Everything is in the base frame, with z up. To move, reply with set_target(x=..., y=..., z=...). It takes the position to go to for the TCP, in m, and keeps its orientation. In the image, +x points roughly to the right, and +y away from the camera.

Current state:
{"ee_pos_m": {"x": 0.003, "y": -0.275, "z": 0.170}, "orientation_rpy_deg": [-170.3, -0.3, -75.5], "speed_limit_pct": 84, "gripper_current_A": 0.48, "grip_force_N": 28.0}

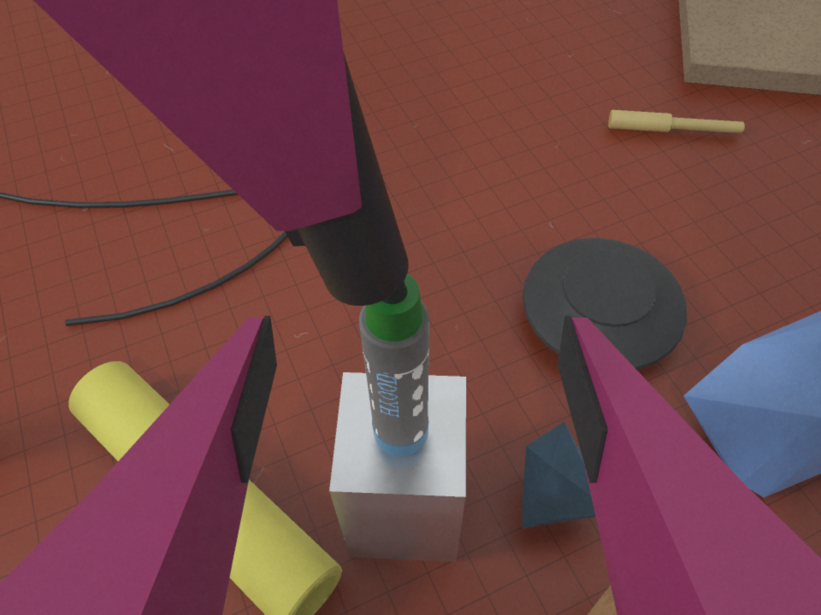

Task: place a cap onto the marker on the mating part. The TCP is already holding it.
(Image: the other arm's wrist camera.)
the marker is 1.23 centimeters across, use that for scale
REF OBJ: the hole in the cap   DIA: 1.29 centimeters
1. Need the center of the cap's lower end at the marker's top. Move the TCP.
set_target(x=0.007, y=-0.273, z=0.166)
